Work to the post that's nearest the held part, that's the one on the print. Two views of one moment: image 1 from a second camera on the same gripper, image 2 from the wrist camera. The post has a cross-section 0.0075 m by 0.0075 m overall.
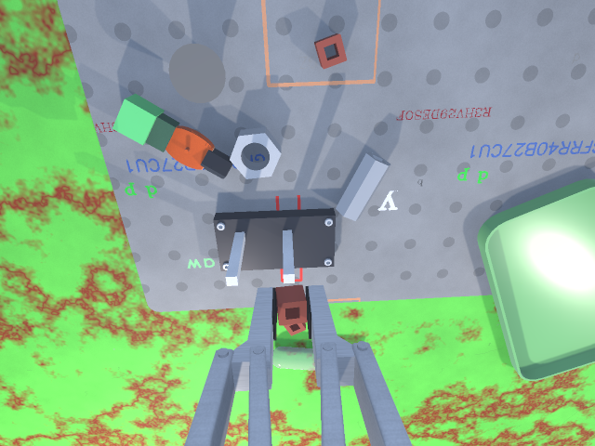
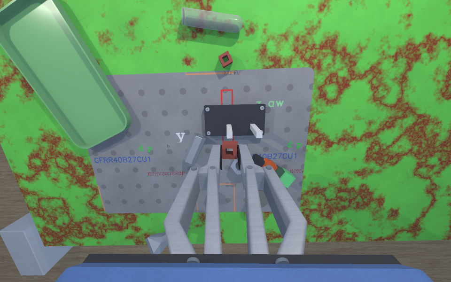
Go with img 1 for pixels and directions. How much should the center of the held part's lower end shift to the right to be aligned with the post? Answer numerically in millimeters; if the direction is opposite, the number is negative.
+0.1
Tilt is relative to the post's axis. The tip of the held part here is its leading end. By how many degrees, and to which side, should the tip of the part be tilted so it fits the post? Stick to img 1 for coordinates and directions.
5.8° to the right
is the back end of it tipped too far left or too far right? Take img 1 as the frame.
right
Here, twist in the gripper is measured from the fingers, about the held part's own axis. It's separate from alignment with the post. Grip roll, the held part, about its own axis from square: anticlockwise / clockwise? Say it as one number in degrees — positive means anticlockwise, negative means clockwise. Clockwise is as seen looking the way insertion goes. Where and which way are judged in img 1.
0.0
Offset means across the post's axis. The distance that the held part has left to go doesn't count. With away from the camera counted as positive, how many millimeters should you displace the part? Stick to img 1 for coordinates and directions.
7.4 mm
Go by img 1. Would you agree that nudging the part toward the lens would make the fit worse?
Yes
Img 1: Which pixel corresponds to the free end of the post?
(289,278)
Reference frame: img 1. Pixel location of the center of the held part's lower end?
(289,296)
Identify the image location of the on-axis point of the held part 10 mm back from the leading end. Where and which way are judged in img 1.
(291,307)
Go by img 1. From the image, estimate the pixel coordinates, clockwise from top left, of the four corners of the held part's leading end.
(275,287), (302,284), (303,305), (276,308)
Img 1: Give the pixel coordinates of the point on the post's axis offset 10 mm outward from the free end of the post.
(289,288)
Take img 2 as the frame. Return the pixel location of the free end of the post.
(229,135)
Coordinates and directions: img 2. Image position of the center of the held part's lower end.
(230,147)
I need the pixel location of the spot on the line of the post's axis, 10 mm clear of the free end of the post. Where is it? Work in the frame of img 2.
(229,137)
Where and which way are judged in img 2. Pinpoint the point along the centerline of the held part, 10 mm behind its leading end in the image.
(229,150)
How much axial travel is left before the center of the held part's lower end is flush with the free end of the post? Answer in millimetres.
26.6 mm
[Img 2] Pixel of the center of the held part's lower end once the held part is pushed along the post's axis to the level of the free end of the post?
(229,141)
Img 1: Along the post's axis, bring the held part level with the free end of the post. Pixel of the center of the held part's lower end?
(288,269)
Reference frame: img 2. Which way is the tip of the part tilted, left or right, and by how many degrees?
Right, 5.8 degrees
